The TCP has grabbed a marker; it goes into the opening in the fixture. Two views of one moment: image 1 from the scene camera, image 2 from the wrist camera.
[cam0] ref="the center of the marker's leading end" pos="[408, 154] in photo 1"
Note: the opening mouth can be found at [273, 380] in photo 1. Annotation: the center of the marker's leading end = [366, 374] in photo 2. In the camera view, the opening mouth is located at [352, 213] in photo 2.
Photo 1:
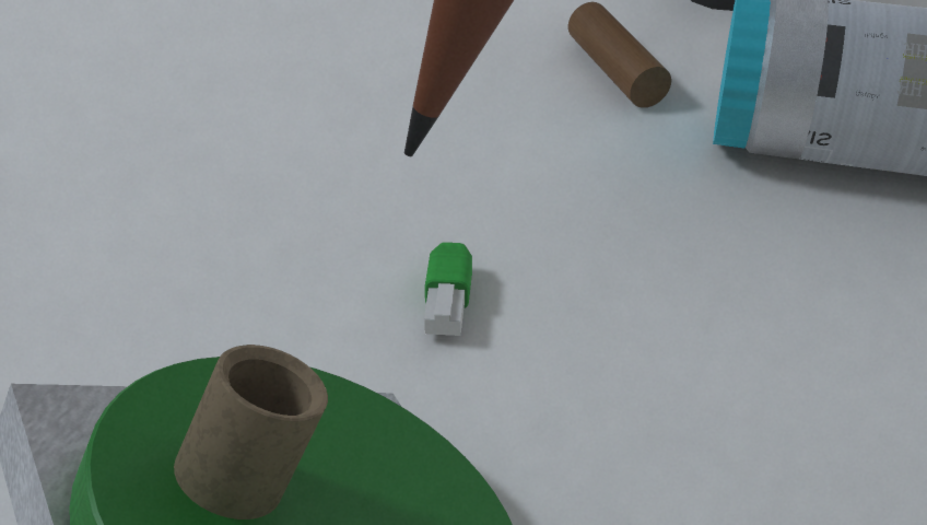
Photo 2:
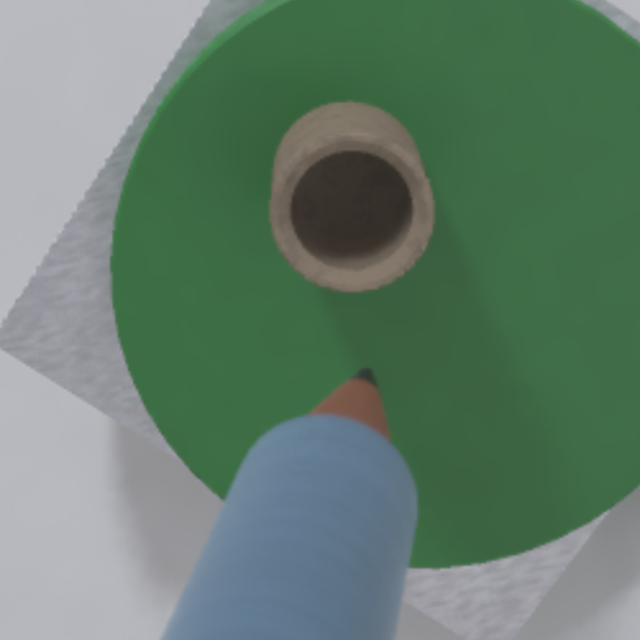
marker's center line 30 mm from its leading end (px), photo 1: [463, 17]
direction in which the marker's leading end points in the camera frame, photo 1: [-0.36, 0.77, 0.52]
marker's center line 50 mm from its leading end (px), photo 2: [314, 538]
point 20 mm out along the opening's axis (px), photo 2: [356, 245]
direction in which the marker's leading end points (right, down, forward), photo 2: [0.18, -0.20, 0.96]
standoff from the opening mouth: 61.5 mm
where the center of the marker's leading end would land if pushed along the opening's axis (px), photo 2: [351, 249]
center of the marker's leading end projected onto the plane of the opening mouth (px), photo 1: [294, 395]
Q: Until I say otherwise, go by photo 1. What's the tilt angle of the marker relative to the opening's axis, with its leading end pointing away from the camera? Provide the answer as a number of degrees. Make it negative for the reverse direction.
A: 7
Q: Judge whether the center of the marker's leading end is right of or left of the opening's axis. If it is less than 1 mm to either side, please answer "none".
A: right
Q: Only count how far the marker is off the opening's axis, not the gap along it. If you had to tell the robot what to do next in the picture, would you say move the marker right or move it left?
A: I'd say move it left.
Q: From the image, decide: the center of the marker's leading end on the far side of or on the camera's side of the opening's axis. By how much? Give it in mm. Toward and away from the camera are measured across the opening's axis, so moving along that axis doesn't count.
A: camera's side, 2.0 mm
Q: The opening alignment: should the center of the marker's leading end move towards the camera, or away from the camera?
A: away
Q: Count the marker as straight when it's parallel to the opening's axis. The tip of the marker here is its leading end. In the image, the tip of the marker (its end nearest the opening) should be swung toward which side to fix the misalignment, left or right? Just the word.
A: left
